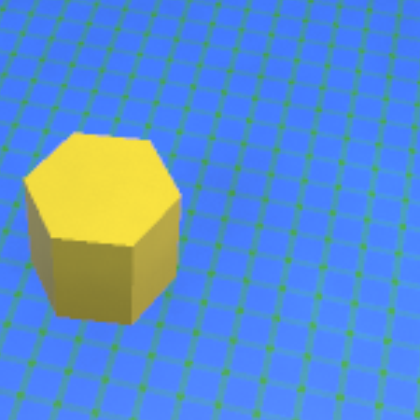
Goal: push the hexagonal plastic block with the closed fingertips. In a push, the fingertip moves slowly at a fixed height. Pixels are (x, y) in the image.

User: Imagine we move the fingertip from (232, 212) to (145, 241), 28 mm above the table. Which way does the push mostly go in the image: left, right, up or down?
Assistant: left

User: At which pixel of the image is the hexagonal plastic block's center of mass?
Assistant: (102, 229)

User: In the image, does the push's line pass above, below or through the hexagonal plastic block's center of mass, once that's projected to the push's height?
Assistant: Below it

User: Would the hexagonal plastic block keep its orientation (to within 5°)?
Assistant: No.
